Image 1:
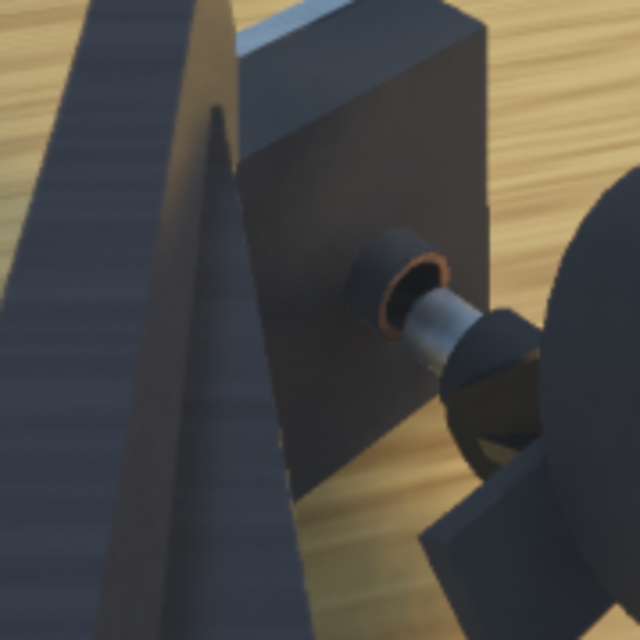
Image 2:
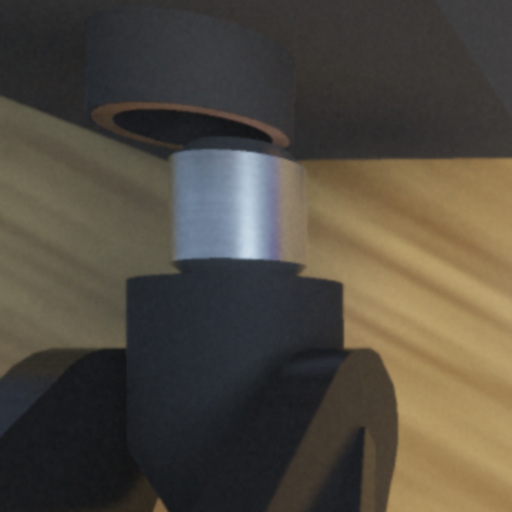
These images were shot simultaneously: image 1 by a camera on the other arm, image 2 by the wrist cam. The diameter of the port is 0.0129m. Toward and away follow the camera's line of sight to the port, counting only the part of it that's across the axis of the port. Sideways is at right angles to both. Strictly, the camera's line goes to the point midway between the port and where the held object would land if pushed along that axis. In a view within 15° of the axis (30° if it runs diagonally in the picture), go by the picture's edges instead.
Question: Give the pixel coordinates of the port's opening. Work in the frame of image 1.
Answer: (414, 295)
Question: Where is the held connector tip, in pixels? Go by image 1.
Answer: (420, 315)
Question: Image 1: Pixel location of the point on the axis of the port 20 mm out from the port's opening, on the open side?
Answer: (499, 360)
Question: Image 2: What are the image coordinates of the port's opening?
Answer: (196, 131)
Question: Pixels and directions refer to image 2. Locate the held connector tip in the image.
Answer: (240, 148)
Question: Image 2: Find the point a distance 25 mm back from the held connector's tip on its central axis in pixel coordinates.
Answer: (243, 390)
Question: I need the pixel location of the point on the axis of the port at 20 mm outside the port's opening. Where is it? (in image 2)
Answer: (193, 338)
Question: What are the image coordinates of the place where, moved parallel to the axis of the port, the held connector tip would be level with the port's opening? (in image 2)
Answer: (240, 146)
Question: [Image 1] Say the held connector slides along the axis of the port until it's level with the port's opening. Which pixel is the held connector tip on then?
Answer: (420, 314)
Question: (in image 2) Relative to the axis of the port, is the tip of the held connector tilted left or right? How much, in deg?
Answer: Left, 1°
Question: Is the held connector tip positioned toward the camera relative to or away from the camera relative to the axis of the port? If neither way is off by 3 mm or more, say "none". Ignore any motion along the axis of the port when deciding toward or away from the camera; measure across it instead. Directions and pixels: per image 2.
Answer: Away
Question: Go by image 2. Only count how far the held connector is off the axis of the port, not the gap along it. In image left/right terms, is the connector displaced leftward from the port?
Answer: No
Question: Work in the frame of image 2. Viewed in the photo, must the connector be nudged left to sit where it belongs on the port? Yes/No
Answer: Yes
